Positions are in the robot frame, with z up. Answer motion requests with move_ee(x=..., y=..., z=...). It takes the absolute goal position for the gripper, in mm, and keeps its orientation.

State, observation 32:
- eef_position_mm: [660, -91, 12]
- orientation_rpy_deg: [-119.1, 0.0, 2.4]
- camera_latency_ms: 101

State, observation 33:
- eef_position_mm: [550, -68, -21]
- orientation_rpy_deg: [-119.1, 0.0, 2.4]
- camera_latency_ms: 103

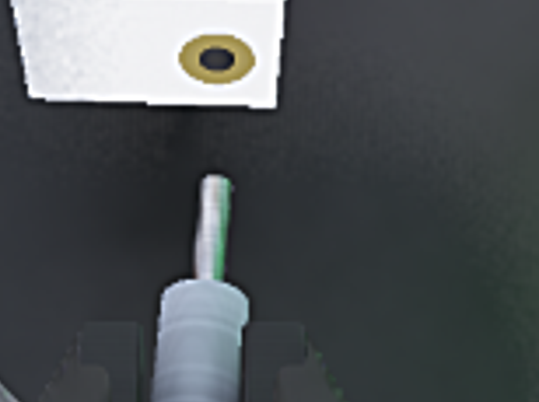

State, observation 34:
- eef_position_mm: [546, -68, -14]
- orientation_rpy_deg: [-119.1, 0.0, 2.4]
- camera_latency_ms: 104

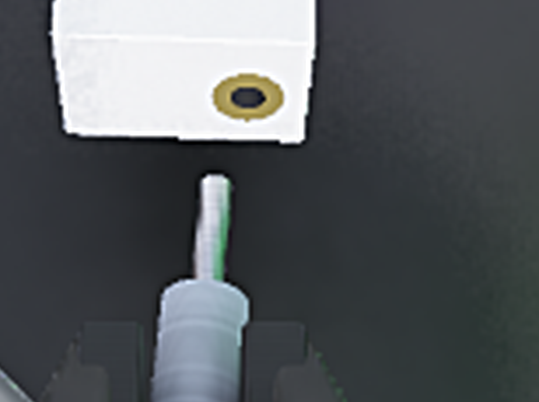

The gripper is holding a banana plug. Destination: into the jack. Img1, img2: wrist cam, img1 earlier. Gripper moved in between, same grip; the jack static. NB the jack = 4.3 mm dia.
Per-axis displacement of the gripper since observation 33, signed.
[-4, 0, 7]

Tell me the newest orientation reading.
[-119.1, 0.0, 2.4]
